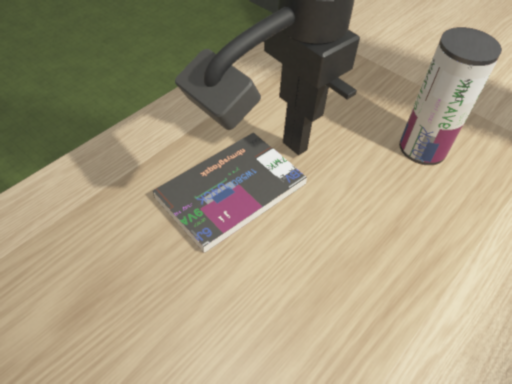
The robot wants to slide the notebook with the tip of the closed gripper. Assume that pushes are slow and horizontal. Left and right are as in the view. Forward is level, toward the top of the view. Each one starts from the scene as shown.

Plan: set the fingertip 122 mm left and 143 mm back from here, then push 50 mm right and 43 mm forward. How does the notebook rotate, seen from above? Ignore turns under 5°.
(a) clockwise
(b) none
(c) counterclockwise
c

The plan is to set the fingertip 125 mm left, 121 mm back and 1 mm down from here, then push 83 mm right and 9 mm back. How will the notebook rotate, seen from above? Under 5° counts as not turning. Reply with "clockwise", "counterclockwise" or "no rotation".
counterclockwise

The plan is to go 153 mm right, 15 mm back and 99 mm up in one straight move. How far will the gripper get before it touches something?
About 142 mm

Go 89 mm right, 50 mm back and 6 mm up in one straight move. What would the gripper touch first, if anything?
Nothing

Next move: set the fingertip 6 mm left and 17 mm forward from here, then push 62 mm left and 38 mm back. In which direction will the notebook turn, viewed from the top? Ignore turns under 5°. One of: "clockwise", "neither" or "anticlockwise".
anticlockwise

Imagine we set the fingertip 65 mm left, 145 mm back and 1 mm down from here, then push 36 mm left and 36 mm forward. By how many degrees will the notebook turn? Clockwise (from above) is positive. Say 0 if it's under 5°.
21

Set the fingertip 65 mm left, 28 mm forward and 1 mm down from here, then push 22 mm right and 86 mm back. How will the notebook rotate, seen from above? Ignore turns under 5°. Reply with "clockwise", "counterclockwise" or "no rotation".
clockwise

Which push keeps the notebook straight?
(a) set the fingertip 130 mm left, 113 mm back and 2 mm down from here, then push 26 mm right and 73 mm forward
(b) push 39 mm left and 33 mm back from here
(b)

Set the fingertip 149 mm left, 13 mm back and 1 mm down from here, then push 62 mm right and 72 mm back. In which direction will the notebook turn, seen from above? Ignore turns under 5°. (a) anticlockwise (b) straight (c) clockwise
a

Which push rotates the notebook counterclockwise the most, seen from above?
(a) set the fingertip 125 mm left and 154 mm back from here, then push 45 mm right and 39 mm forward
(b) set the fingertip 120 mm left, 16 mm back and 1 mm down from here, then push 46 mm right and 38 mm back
(a)
